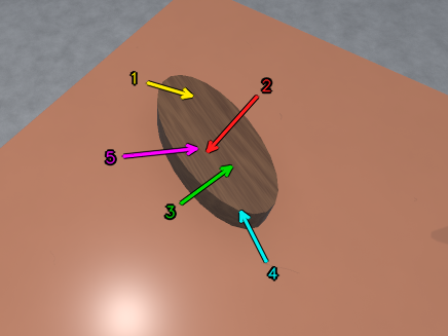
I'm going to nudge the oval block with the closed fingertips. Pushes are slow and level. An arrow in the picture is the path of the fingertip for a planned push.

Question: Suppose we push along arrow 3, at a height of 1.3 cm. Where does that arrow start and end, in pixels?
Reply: From [181, 203] to [230, 167]

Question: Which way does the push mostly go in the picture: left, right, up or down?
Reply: right

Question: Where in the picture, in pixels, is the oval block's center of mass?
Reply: [210, 146]

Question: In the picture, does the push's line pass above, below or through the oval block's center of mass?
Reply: Below it

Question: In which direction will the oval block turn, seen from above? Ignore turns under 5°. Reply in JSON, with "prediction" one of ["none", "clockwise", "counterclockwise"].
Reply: {"prediction": "counterclockwise"}
